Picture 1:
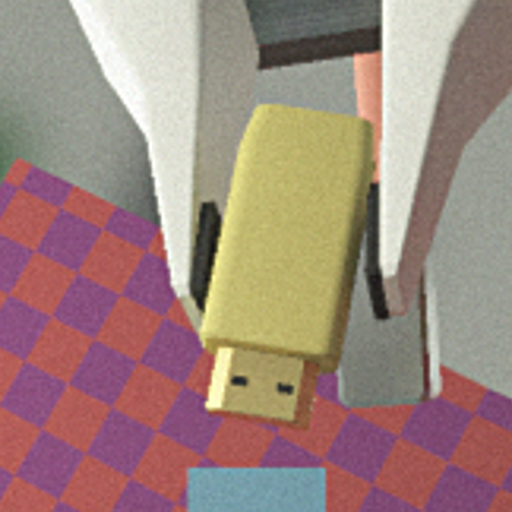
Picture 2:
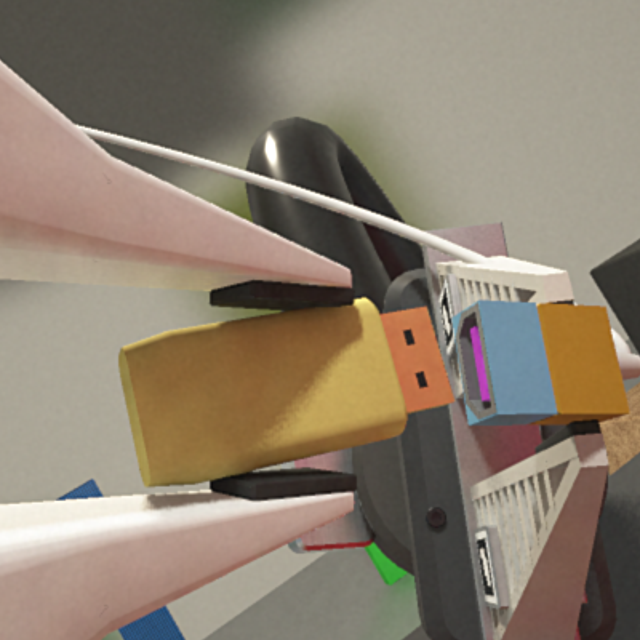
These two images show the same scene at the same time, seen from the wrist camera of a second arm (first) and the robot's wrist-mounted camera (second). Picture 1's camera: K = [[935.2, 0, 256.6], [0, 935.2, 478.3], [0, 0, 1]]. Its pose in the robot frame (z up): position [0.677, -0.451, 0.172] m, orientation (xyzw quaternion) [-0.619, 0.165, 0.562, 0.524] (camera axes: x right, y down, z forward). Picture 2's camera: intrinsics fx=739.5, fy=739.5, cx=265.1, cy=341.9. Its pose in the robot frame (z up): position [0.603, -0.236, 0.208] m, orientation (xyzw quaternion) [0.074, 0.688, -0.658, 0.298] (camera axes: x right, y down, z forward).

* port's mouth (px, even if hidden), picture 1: (257, 474)
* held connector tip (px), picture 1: (257, 419)
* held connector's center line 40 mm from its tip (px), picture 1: (310, 149)
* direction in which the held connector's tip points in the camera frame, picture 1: [-0.19, 0.97, -0.16]
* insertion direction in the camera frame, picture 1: [0.00, 0.98, -0.21]
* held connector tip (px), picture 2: (434, 357)
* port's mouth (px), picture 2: (473, 363)
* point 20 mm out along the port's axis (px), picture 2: (351, 360)
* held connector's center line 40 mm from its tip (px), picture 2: (160, 412)
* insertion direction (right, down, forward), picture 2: [0.95, 0.03, 0.31]
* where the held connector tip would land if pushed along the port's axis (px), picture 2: (483, 358)
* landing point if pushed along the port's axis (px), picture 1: (257, 478)
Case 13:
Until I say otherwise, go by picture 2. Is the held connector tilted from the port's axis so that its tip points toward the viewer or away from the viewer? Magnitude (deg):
away, 1°
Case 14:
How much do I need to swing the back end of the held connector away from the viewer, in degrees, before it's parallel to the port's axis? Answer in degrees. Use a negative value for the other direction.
1
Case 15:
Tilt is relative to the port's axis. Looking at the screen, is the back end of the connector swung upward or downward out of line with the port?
downward
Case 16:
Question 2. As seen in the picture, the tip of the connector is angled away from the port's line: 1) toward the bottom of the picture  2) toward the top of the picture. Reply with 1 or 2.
2
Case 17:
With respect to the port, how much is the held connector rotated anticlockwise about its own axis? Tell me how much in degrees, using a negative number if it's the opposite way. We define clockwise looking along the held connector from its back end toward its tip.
-2
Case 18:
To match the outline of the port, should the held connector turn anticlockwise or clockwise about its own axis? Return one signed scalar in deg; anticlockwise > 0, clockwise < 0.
2
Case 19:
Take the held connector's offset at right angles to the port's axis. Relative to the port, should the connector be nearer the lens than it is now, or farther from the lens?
Farther
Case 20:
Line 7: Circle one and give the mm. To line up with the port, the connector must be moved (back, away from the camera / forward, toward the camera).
Back, away from the camera, 2.4 mm
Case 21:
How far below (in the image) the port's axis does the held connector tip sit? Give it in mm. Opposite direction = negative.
-0.8
